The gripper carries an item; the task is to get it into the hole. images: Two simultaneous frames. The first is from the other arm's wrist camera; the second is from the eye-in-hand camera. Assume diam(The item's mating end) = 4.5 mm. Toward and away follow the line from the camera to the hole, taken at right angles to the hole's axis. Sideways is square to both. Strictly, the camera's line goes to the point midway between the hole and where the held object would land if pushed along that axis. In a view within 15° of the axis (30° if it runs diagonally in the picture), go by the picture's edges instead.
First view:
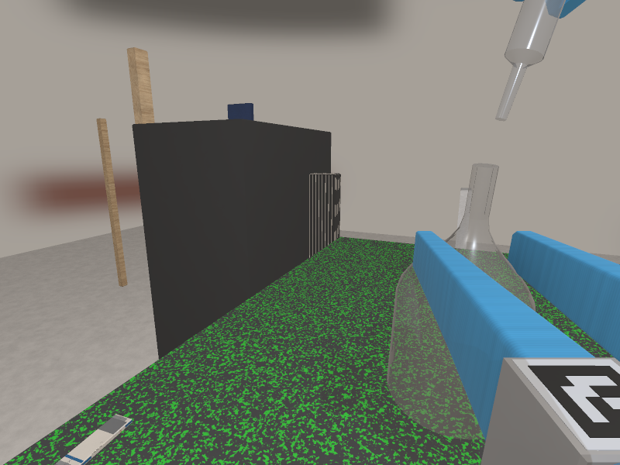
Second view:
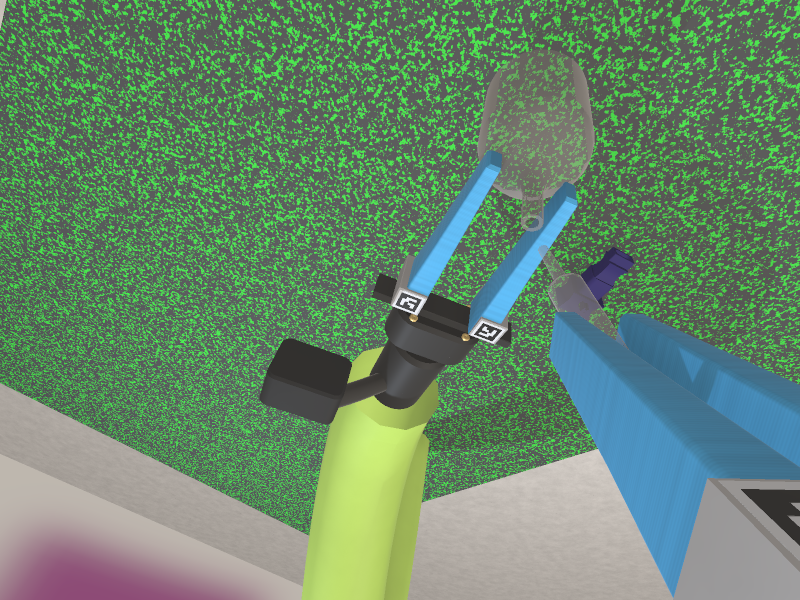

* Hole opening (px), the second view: [532, 223]

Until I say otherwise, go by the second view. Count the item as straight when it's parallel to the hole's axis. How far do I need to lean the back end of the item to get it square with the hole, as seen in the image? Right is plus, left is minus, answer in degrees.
-20°

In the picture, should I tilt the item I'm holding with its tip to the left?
No
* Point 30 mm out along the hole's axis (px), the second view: [530, 276]
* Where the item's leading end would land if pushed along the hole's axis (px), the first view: [492, 164]
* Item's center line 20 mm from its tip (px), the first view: [522, 60]
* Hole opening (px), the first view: [485, 165]
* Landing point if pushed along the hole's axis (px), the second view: [542, 222]
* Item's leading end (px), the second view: [542, 248]
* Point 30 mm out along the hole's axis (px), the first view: [502, 73]

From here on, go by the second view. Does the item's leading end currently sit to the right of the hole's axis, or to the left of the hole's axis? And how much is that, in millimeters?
4.0 mm right

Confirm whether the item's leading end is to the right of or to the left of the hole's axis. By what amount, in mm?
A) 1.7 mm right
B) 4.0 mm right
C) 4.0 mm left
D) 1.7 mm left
B
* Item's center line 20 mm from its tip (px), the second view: [563, 284]
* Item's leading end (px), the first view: [500, 119]

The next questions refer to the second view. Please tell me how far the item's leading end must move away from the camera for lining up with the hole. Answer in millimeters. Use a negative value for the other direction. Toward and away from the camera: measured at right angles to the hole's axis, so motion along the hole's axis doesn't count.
+0.2

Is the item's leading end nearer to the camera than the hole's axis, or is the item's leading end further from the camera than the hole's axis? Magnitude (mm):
0.2 mm nearer
